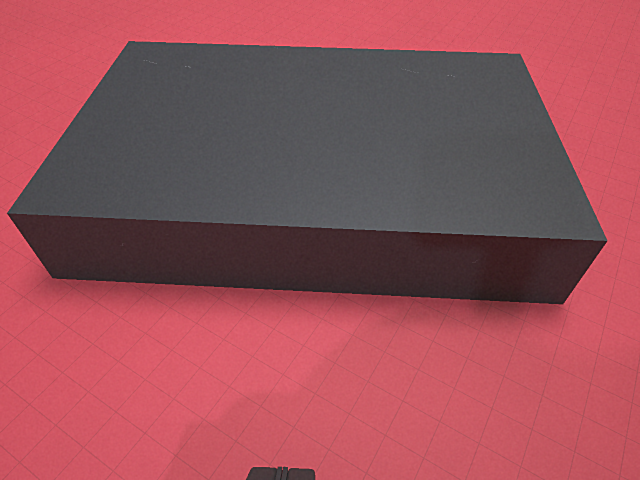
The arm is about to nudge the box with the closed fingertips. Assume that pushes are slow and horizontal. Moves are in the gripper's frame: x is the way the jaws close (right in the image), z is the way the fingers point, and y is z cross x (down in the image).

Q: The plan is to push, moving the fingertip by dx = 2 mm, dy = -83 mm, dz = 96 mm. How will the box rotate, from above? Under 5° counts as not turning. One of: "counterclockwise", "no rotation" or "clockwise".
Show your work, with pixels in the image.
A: The push goes from [282, 474] to [311, 159].
In the image, it goes mostly up.
The center of mass is at [313, 153]. Projected to the push's height, it's at [313, 164].
The push's line passes through the center of mass.
Pushing up, through the center of mass, slides it with almost no turn.
Answer: no rotation
